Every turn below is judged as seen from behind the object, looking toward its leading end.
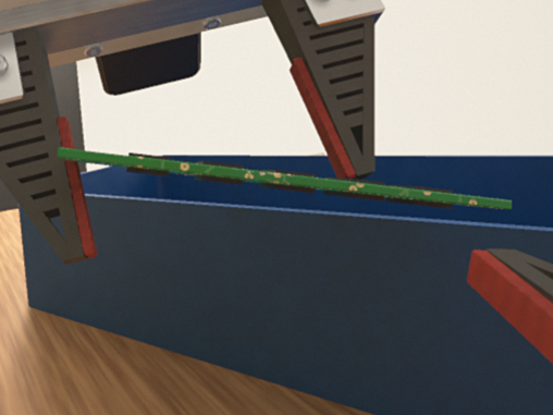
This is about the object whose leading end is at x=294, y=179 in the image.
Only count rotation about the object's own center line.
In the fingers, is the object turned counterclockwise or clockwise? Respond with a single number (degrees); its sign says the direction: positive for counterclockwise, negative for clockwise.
22
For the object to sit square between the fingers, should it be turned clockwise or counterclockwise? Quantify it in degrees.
Clockwise, 22°
